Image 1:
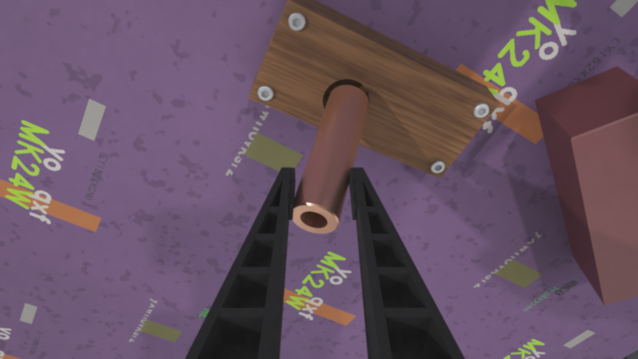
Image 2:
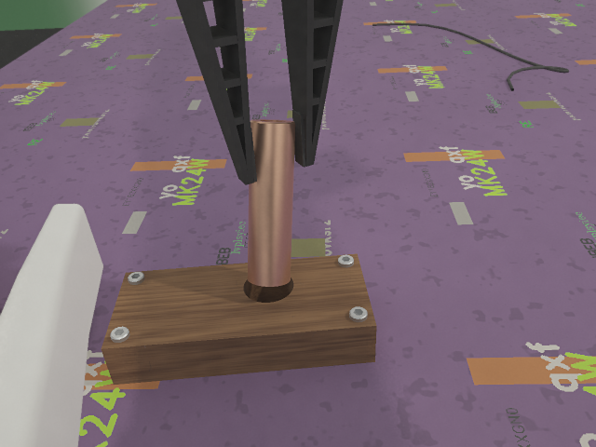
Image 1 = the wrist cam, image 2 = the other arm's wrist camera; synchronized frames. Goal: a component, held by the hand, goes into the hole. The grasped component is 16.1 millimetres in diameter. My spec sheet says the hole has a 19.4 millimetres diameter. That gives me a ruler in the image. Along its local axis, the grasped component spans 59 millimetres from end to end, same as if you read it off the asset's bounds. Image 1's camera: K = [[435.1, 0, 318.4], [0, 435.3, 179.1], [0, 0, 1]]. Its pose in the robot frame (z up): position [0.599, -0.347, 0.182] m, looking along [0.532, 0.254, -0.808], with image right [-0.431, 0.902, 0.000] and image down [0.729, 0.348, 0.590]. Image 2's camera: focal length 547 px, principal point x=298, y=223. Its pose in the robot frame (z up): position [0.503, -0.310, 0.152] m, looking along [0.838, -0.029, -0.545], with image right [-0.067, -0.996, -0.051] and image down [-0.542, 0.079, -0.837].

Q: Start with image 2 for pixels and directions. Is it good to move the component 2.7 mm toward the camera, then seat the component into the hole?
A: Not yet. That move goes the wrong way. Tilt the component's tail end 7° left and 18° toward the camera, pivoting on its tip. Move the component 2.7 mm away from the camera. Then push it straight in.
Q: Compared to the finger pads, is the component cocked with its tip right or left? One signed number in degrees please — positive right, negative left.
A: -13
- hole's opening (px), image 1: x=346, y=101
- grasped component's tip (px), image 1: x=348, y=101
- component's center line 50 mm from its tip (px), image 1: x=319, y=198
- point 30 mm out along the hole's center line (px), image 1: x=350, y=138
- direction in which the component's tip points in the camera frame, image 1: [0.23, -0.75, 0.62]
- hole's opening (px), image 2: x=268, y=285
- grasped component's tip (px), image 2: x=268, y=279
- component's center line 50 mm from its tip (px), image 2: x=272, y=145
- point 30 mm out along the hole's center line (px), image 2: x=261, y=220
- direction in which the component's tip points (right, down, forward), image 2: [-0.03, 0.97, 0.24]
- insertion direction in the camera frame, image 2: [0.05, 0.84, 0.54]
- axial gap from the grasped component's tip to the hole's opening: 5.4 mm
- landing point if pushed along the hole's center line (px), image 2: x=270, y=290
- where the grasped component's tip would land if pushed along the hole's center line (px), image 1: x=348, y=95
